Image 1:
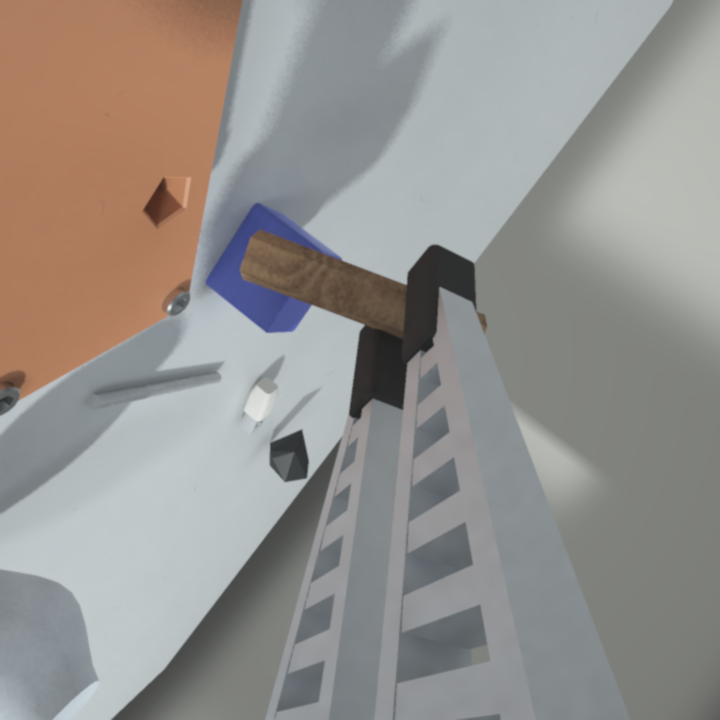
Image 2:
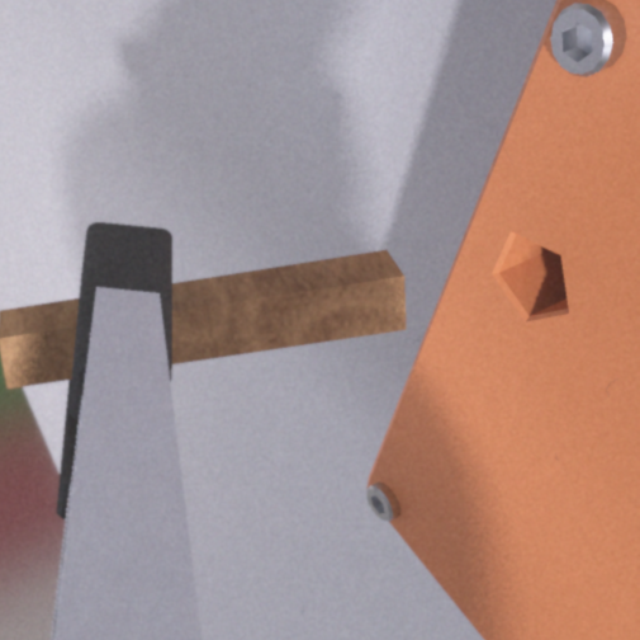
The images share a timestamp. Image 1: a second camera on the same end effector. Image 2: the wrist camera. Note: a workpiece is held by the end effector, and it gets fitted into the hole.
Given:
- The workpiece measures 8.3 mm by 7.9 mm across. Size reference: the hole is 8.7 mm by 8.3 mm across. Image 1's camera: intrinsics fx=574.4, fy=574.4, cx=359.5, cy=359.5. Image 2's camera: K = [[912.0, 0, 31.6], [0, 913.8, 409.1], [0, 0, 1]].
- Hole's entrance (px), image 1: (168,201)
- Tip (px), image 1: (249,254)
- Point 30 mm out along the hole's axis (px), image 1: (317,317)
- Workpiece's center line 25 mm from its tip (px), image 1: (399,310)
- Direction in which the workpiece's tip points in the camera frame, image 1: [-0.94, -0.35, -0.05]
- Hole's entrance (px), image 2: (530,279)
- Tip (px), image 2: (393,294)
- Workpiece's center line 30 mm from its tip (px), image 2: (86,341)
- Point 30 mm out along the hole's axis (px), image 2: (270,400)
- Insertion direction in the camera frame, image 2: [0.90, -0.40, 0.17]
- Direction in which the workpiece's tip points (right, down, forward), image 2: [0.98, -0.14, -0.10]
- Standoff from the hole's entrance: 14 mm
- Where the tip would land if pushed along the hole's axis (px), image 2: (510,241)
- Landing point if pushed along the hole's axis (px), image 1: (185,204)
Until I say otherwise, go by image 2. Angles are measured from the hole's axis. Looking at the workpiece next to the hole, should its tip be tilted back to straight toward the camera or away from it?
Its tip should be tilted back away from the camera.
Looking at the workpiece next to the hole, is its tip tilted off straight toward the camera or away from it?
Its tip is tilted off toward the camera.
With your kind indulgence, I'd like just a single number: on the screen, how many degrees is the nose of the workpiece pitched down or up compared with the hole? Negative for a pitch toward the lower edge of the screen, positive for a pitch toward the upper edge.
-17°
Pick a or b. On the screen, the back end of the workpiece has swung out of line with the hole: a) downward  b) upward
b
